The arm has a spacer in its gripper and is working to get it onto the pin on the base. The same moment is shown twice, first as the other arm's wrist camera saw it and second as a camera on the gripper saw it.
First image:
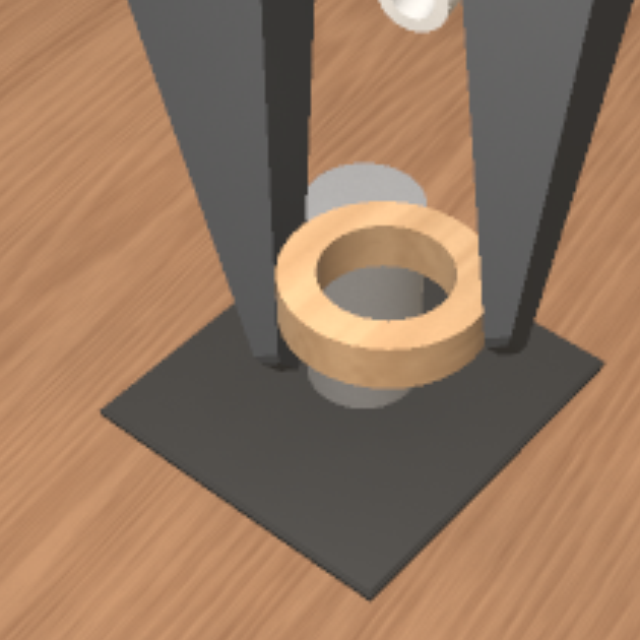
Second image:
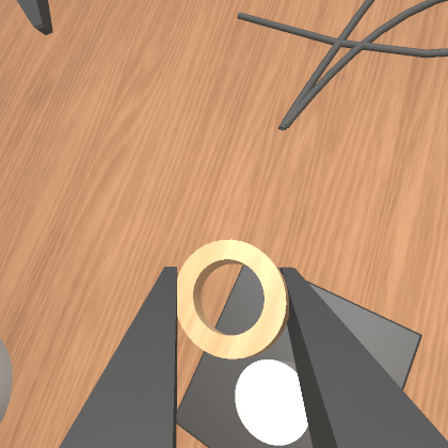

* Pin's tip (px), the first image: [364, 202]
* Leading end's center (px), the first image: [385, 312]
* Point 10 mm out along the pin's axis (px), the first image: [364, 157]
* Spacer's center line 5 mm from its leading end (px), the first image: [385, 288]
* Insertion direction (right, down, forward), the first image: [0.02, 0.67, 0.74]
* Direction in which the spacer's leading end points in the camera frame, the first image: [0.01, 0.69, 0.73]
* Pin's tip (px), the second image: [271, 400]
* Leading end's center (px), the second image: [234, 299]
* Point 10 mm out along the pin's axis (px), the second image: [265, 403]
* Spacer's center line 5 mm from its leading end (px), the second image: [230, 297]
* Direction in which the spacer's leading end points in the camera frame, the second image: [0.40, 0.39, 0.83]
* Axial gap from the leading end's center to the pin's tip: 2.4 mm
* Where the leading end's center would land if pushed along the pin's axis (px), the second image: [235, 299]
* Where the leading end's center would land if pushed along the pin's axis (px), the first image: [384, 322]

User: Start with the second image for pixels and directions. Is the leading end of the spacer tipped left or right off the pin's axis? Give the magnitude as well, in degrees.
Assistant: 0°

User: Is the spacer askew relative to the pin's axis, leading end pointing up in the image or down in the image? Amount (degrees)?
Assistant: 2° up

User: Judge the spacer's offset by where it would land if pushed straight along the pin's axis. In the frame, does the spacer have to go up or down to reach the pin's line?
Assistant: It has to go down in the frame.
